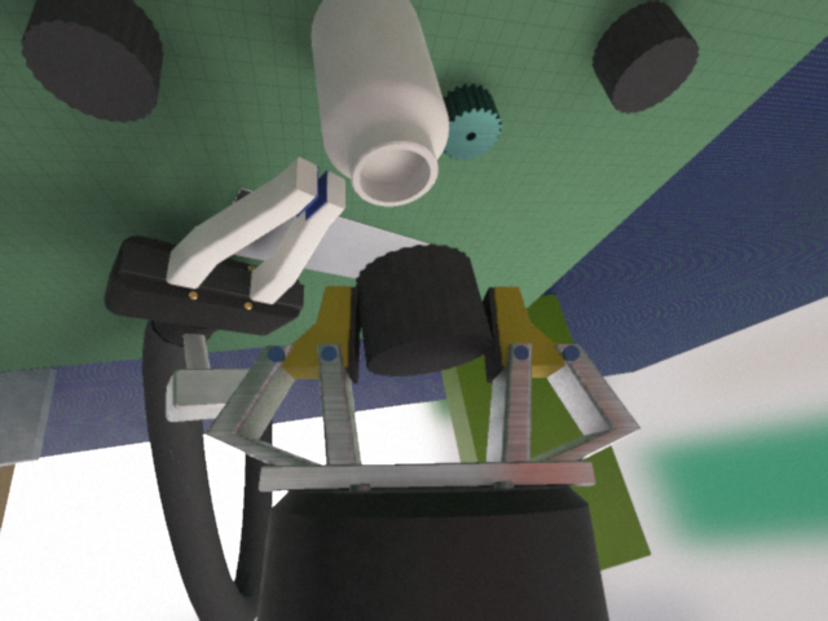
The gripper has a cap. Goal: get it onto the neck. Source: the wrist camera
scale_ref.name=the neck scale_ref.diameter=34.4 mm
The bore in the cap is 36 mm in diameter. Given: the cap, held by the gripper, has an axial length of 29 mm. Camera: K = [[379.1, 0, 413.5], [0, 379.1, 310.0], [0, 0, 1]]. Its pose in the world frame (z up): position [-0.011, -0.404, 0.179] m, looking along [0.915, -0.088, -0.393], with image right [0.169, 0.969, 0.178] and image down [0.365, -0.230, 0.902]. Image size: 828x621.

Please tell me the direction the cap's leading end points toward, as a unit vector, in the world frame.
[0.00, 0.00, -1.00]

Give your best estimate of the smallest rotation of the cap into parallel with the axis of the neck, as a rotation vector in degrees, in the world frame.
[0, 0, 0]

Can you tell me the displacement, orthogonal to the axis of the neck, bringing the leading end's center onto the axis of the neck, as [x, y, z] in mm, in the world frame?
[0.1, 0.7, 0.0]

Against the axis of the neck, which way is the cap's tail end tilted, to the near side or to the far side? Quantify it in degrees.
0°

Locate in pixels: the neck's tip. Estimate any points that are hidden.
(395, 178)

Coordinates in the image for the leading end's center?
(414, 277)

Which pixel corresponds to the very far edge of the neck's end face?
(400, 204)

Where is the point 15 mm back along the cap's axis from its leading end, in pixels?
(422, 317)

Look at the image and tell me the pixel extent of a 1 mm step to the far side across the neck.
1.8

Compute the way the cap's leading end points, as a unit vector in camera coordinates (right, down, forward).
[-0.18, -0.90, 0.39]

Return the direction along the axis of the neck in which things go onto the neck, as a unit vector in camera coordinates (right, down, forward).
[-0.18, -0.90, 0.39]

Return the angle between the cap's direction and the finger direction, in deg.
9°

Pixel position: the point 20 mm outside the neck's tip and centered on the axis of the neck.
(403, 219)

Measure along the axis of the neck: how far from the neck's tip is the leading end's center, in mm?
44.7 mm

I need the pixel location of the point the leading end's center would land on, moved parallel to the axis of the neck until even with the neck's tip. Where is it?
(393, 178)

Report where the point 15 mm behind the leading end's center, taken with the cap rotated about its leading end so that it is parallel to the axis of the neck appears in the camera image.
(422, 317)
